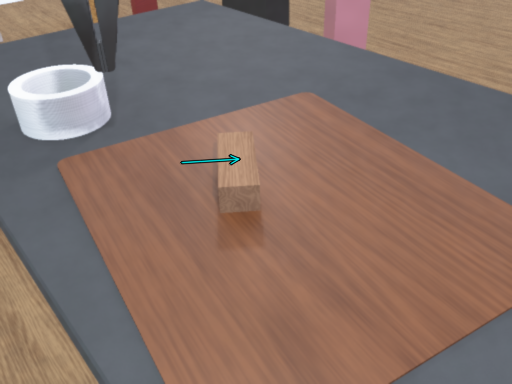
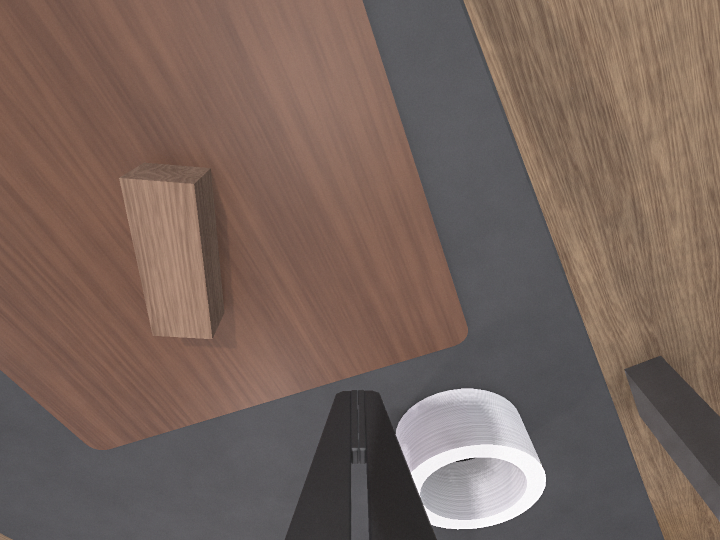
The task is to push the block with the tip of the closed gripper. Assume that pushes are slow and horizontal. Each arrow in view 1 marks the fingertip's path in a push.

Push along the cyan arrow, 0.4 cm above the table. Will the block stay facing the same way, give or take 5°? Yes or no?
No
